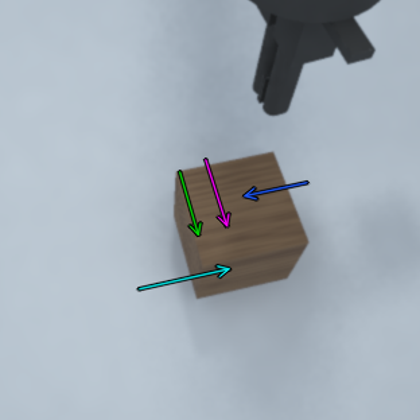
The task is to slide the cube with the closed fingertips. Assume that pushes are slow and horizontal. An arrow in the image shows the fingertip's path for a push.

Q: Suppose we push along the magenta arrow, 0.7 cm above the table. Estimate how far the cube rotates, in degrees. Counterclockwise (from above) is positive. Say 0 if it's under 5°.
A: 0

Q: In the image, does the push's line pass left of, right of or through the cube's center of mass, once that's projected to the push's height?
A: Through it

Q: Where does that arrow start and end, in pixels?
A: From (205, 159) to (226, 225)
